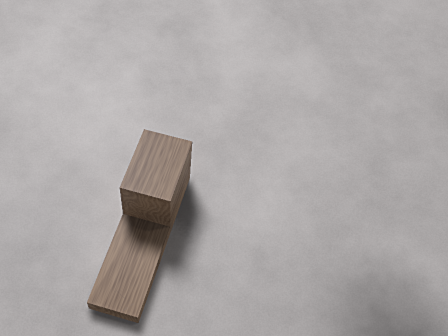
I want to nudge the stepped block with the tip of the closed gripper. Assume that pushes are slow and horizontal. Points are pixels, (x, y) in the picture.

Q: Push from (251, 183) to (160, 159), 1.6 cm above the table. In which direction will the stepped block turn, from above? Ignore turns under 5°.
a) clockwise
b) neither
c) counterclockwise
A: c
